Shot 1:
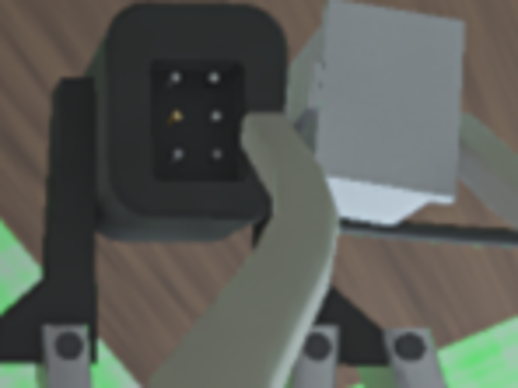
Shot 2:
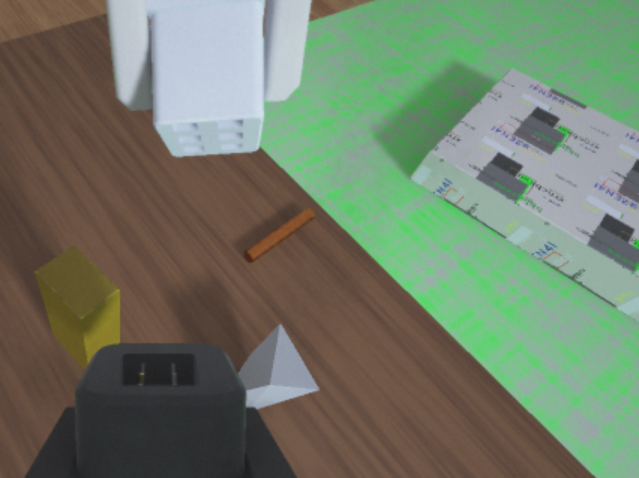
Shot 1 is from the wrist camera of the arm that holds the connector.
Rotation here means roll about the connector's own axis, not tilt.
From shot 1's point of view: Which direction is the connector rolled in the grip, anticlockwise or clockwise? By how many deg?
Clockwise, 9.4°
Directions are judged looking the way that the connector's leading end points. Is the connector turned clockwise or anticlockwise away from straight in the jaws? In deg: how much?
Clockwise, 9.4°
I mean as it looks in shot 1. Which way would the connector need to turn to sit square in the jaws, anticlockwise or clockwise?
Anticlockwise
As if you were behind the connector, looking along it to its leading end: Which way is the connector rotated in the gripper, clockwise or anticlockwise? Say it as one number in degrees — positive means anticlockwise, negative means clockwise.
-9.4
